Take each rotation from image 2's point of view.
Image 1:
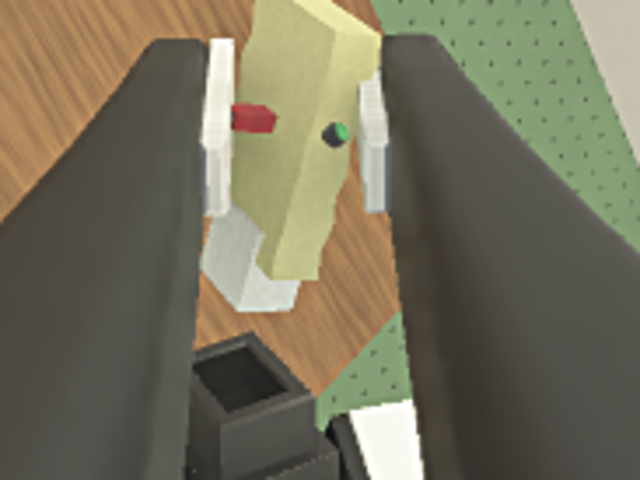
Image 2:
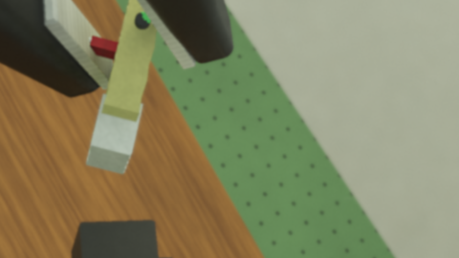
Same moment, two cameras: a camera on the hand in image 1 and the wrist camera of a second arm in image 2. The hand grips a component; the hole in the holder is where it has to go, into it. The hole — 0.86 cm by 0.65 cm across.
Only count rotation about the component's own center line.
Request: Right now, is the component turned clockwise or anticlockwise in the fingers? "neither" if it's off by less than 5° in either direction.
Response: Clockwise

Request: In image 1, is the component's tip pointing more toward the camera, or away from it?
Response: Away
